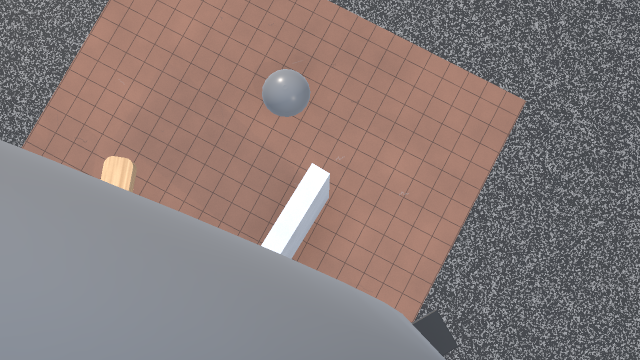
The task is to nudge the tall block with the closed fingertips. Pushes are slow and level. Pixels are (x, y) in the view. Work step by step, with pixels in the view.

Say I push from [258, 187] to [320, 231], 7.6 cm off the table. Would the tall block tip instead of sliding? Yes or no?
Center of mass: [297, 219]
The push is 7.6 cm up, and the edge of the base is 0.8 cm past the center of mass.
Tipping takes table friction over about 0.1, and most tables have more.
Answer: Yes
